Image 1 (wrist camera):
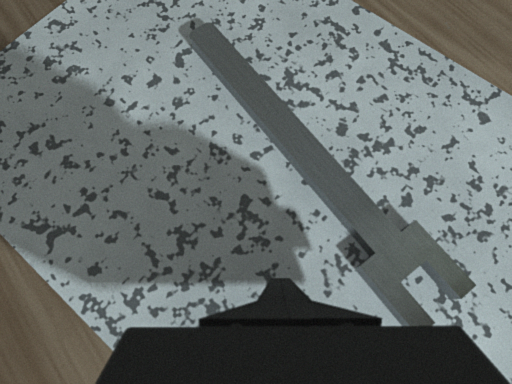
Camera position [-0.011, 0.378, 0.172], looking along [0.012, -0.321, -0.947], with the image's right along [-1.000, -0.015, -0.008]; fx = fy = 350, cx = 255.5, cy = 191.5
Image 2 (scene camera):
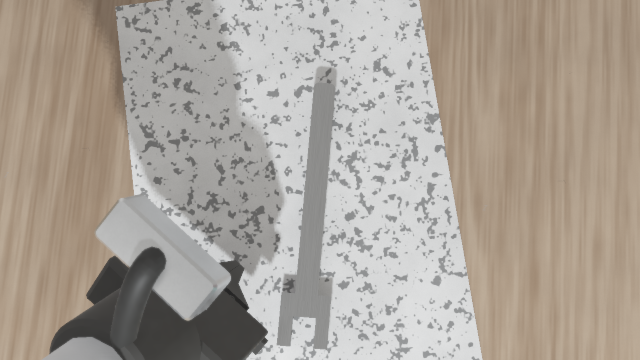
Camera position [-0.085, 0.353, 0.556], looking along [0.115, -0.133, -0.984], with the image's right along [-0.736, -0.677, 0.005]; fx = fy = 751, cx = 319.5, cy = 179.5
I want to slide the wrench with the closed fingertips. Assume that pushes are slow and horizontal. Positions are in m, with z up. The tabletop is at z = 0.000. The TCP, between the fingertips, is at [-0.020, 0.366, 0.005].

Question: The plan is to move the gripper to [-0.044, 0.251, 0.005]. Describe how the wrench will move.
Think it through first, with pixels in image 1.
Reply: The push goes from [280, 282] to [320, 74].
In image 1, it goes mostly up.
The center of mass is at [315, 165].
The push's line passes left of the center of mass.
Pushing up, left of the center of mass, turns it clockwise.
Answer: It slides, and turns clockwise by about 20° (seen from above).
